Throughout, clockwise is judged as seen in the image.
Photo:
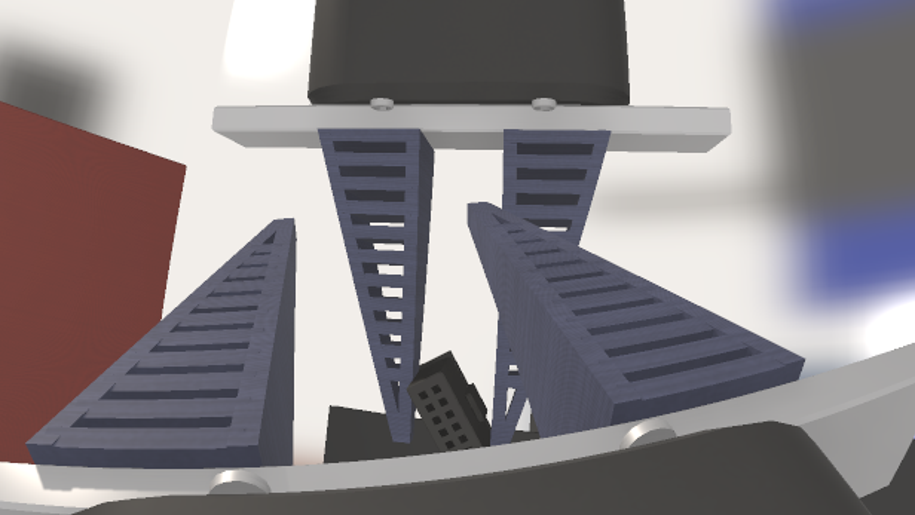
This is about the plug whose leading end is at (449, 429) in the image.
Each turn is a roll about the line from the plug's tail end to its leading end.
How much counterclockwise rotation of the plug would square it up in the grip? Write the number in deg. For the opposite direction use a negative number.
-30

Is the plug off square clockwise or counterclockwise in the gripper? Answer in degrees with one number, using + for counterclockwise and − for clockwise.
30
